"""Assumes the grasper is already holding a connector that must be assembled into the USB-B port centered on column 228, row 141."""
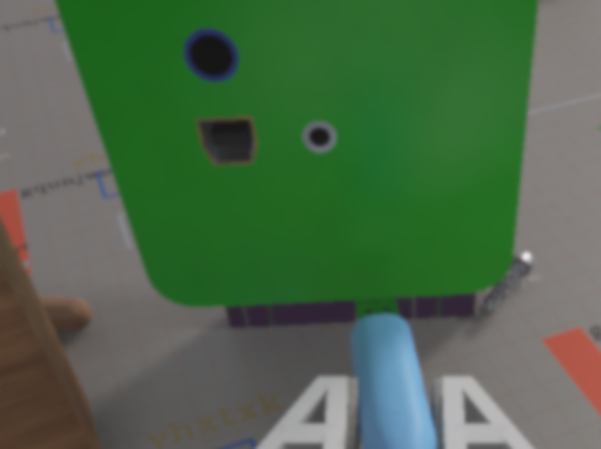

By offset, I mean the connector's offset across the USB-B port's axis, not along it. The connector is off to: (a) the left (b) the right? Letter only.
b
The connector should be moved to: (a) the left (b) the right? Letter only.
a
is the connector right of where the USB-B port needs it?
yes
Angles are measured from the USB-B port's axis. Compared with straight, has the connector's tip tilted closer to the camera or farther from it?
Farther from the camera.
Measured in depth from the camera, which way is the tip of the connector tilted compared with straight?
Away from the camera
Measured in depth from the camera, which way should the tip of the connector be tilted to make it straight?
Toward the camera
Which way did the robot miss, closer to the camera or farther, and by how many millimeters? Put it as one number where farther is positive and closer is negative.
+30.6 mm
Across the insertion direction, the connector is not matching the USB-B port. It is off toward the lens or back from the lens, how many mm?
Back from the lens, 30.6 mm.
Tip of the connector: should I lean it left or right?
Right.
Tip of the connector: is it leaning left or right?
Left.
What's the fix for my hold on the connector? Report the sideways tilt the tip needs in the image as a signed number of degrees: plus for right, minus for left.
2°
